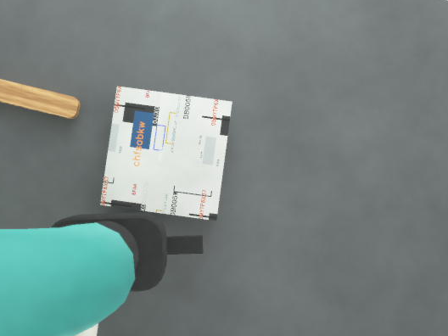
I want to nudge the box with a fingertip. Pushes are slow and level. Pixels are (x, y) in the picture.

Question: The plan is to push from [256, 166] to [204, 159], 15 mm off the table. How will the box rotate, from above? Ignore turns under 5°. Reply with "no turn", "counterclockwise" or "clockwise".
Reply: no turn
